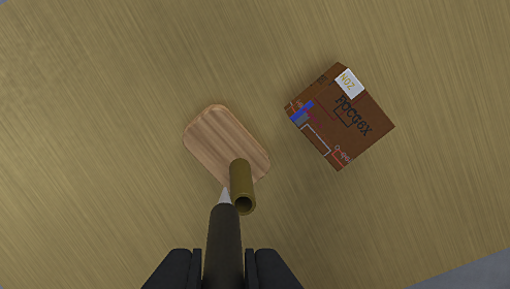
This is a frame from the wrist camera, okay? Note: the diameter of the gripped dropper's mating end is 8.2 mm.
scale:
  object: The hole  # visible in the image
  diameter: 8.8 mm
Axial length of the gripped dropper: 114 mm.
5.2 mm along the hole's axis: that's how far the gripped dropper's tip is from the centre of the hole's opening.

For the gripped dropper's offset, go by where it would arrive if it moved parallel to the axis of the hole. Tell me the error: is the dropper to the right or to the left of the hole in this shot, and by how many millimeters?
To the left, 8.2 millimeters
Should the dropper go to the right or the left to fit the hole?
It should go to the right.
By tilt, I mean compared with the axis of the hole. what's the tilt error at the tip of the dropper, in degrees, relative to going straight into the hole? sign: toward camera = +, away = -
-10°
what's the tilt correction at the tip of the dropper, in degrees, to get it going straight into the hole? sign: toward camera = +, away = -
+10°
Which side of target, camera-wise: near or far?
Near.
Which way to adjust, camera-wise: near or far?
Far.
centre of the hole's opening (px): (243, 204)
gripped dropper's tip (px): (225, 188)
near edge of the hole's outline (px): (242, 196)
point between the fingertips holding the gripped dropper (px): (223, 276)
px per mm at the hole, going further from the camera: 1.8
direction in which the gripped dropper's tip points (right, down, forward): [0.00, -0.18, 0.98]
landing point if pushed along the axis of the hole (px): (225, 183)
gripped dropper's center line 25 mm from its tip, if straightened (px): (225, 214)
